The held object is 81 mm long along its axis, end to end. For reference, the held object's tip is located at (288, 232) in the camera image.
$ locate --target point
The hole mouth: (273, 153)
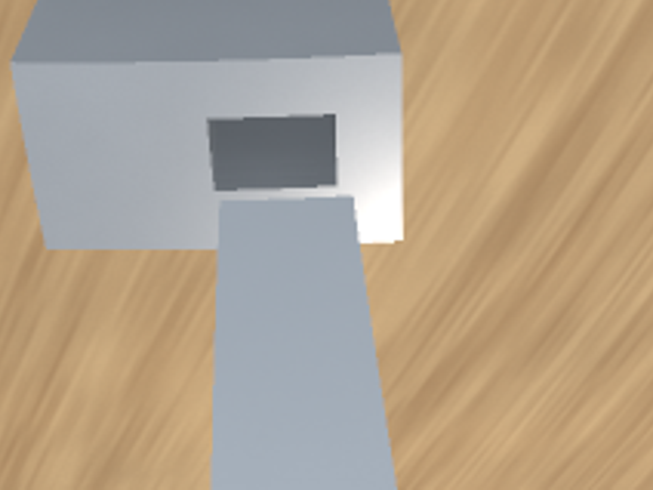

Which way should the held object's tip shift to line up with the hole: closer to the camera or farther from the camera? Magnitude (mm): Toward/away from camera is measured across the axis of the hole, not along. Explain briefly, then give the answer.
Tip at (288, 232), hole at (273, 153)
Gap along the axis ≈ 25.3 mm
Pushed straight in, it lands at (284, 143)
Its miss has a component of 10.4 px closer to the camera
Scale that way ≈ 4.65 px/mm
Offset = 10.4 / 4.65 = 2.2 mm
Answer: 2.2 mm farther

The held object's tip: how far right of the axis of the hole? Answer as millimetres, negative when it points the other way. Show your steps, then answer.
Tip at (288, 232), hole at (273, 153)
Gap along the axis ≈ 25.3 mm
Pushed straight in, it lands at (284, 143)
Its miss has a component of 11.9 px right
Scale that way ≈ 5.73 px/mm
Offset = 11.9 / 5.73 = 2.1 mm
Answer: +2.1

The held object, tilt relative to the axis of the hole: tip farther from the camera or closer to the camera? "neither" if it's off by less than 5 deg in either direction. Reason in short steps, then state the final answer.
Tip at (288, 232)
30 mm back along its center line: (296, 368)
If it were straight, that would be at (296, 368)
The difference has a component of 0.7 px farther from the camera
At about 5.06 px/mm, that's 0.7 / 5.06 = 0.1 mm
Its tail end leans asin(0.1 / 30) = 0° that way
Answer: neither
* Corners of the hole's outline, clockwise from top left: (206, 118), (334, 114), (337, 186), (214, 190)
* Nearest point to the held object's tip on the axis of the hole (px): (275, 243)
